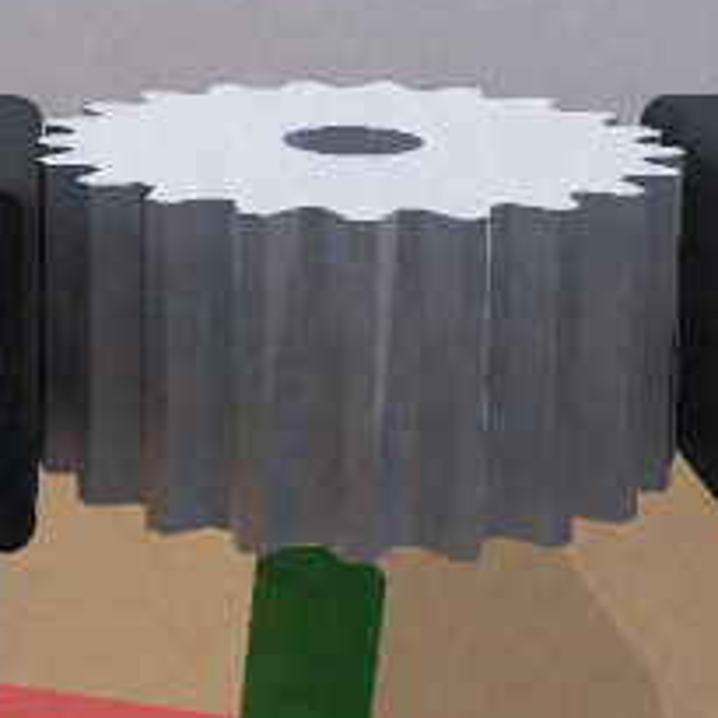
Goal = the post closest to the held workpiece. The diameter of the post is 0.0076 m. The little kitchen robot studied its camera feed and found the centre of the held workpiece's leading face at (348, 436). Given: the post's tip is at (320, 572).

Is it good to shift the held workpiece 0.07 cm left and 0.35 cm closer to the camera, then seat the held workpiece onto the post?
Not yet. That move goes the wrong way. Tilt the held workpiece's upper end 5° right, pivoting on its lower end. Shift the held workpiece 0.07 cm left and 0.35 cm farther from the camera. Then push it straight on.
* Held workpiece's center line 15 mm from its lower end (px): (351, 174)
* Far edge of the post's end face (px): (323, 547)
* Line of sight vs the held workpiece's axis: 70°
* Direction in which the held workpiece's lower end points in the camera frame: [0.00, 0.99, 0.12]
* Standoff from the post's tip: 0.95 cm
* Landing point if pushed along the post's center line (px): (330, 599)
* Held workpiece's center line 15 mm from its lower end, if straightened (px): (377, 175)
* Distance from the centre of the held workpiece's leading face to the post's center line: 0.36 cm
